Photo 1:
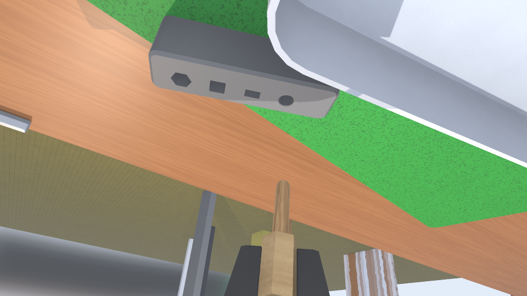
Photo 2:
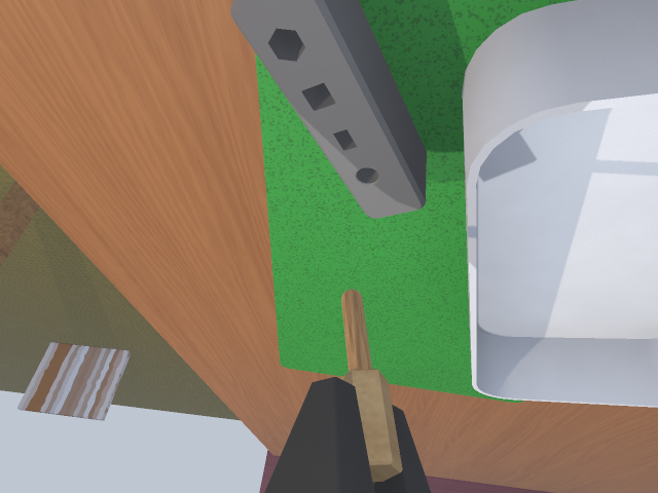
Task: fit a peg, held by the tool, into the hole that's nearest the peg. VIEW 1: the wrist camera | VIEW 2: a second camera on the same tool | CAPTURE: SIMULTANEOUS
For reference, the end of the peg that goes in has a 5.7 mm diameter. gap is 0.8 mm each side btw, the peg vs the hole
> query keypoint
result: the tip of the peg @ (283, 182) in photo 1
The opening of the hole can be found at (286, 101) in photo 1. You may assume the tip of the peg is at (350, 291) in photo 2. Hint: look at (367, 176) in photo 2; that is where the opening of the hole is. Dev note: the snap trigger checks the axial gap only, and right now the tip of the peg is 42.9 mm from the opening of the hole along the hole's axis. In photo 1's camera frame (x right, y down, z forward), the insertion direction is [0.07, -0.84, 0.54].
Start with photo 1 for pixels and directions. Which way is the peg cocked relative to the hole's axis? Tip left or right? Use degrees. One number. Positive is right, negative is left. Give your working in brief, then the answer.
Tip at (283, 182)
30 mm back along its center line: (279, 248)
If it were straight, that would be at (280, 257)
The difference has a component of 1.2 px left
At about 2.91 px/mm, that's 1.2 / 2.91 = 0.4 mm
Its back end leans asin(0.4 / 30) = 1° that way, so its tip points right
Answer: +1

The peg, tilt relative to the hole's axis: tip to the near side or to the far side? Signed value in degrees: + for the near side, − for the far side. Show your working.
If it were straight, the peg would be seen about 63° from end-on
It's seen about 47° from end-on
Its back end leans 63 - 47 = 16° to the near side, so its tip points to the far side
Answer: -16

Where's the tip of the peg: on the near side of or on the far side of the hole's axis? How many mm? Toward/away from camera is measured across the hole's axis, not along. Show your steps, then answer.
Photo 1: tip at (283, 182), hole at (286, 101)
Photo 2: tip at (350, 291), hole at (367, 176)
Let g be the gap along the axis, d the offset away from photo 1's camera, and s the offset to the right in photo 1
s ≈ 0.1 mm
In photo 1 it looks 32.7 mm out along the axis: 0.74 g + 0.67 d = 32.7
In photo 2 it looks -0.8 mm across the axis (right is positive): -0.73 d + 0.68 s = -0.8
Solving: g = 43.1 mm, d = 1.2 mm
Answer: Far side, 1.2 mm
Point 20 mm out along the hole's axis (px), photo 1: (284, 134)
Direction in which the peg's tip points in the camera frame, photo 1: [0.10, -0.66, 0.75]
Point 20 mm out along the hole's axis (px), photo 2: (361, 224)
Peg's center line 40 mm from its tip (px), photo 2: (368, 436)
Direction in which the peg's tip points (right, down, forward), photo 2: [-0.07, -0.70, 0.71]
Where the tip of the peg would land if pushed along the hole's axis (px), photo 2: (364, 178)
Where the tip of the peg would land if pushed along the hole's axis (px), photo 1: (286, 102)

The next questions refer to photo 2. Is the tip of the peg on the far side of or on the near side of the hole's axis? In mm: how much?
Far side, 0.8 mm

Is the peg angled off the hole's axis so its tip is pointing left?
Yes

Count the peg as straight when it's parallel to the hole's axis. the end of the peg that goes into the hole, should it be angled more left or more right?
right
